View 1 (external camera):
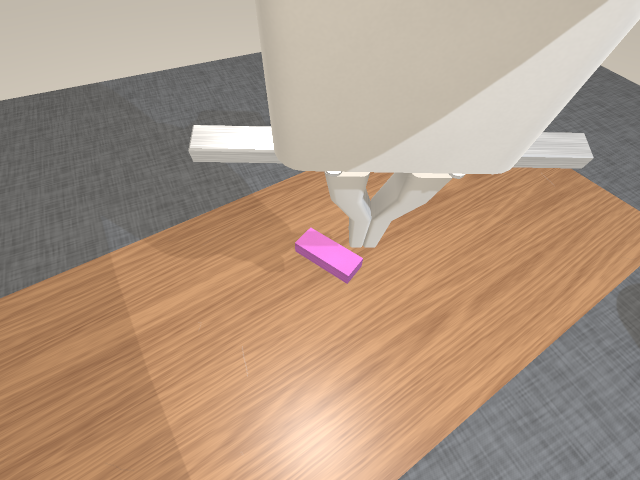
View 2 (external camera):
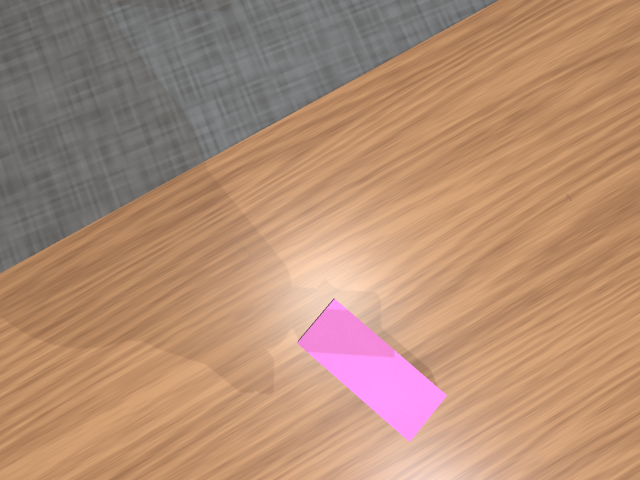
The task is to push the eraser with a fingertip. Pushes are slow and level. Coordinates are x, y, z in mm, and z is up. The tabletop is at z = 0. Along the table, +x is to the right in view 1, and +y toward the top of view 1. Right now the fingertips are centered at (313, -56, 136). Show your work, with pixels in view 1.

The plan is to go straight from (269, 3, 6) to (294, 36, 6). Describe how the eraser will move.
Center of mass: (328, 254)
Path: (284, 279) to (314, 247)
Looking along the push, its line passes 14 mm left of the center of mass.
Pushing on the left turns it clockwise.
Answer: It slides, and turns clockwise by about 30° (seen from above).
